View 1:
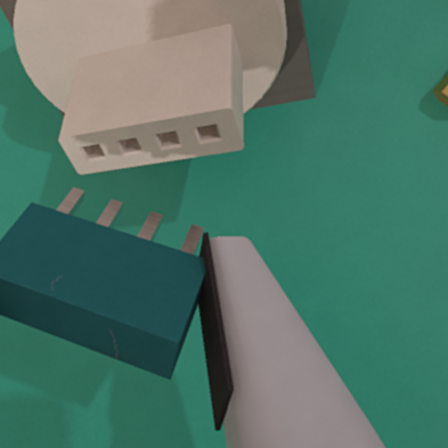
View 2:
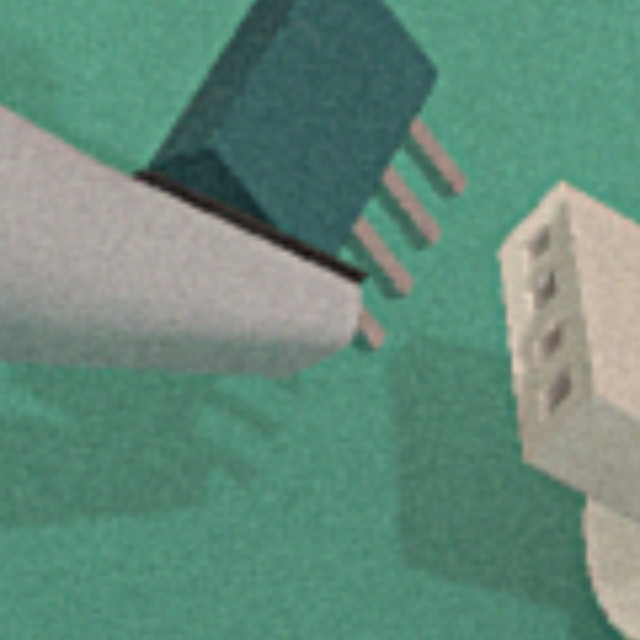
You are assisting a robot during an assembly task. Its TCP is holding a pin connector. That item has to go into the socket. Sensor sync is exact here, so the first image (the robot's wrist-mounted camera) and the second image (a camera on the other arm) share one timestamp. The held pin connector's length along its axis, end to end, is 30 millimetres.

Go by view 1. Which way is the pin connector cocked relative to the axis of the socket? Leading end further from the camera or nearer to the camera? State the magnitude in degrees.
Further, 15°
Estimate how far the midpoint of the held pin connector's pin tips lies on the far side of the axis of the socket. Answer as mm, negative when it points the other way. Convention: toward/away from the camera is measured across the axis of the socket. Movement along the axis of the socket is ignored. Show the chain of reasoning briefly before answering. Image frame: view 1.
View 1: leading end at (136, 211), socket at (148, 143)
View 2: leading end at (415, 265), socket at (544, 316)
Let g be the gap along the axis, d the offset away from view 1's camera, and s the offset to the right in view 1
s ≈ -0.9 mm
In view 1 it looks 13.1 mm out along the axis: 0.73 g + 0.68 d = 13.1
In view 2 it looks 2.0 mm across the axis (down is positive): 0.59 d + 0.8 s = 2.0
Solving: g = 13.7 mm, d = 4.6 mm
So: 4.6
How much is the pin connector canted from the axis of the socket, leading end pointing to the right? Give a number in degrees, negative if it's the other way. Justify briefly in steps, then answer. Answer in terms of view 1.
Leading end at (136, 211)
30 mm back along its center line: (73, 321)
If it were straight, that would be at (117, 360)
The difference has a component of 47.8 px to the left
At about 6.35 px/mm, that's 47.8 / 6.35 = 7.5 mm
Its back end leans asin(7.5 / 30) = 14° that way, so its leading end points to the right
So: 14
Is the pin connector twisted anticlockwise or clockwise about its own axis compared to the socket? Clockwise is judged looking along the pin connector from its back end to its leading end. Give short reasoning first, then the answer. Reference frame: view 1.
Across its leading end, its midline runs from (73, 192) to (203, 232)
Matched to the socket, that would run from (76, 213) to (202, 210)
So it's rolled about 22° clockwise
So: Clockwise
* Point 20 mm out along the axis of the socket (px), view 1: (139, 225)
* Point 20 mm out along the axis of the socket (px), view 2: (389, 229)
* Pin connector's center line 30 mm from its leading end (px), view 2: (247, 53)
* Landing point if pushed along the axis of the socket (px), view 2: (520, 324)
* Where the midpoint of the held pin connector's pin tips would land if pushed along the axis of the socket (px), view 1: (142, 158)
